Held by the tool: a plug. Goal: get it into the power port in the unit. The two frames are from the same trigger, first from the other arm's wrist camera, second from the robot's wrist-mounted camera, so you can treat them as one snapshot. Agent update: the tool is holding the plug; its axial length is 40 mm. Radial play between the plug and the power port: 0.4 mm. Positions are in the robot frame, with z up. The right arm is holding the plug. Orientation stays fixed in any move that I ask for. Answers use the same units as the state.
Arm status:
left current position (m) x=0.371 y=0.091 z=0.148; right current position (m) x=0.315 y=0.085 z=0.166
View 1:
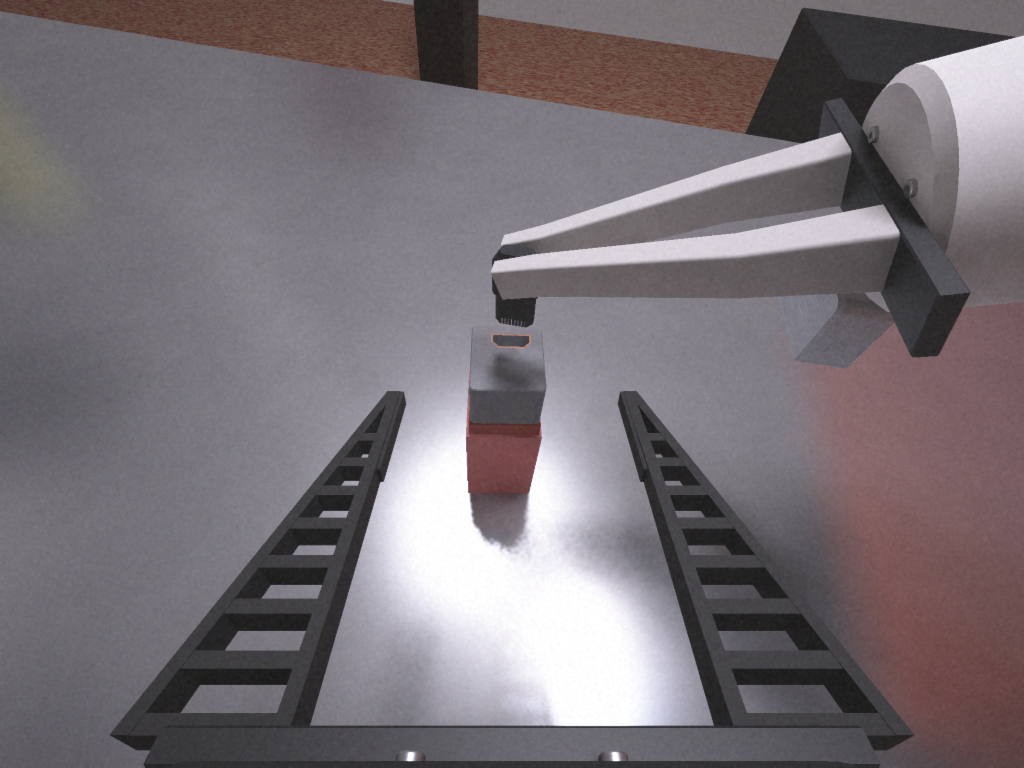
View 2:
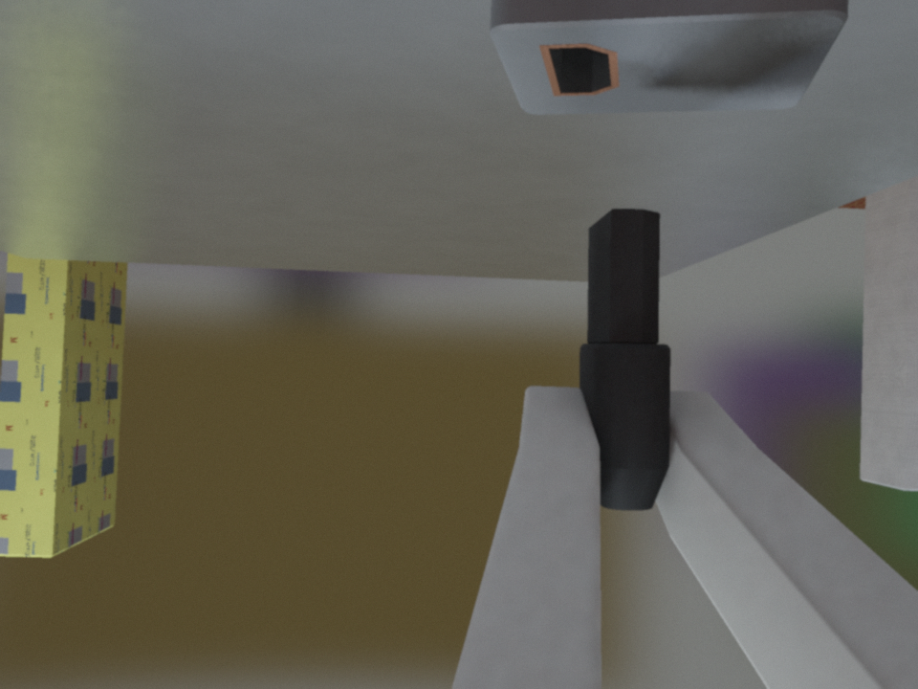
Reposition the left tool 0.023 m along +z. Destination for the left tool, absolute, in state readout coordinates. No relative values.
x=0.371 y=0.091 z=0.171
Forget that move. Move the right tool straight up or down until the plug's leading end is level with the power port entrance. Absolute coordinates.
x=0.315 y=0.085 z=0.145
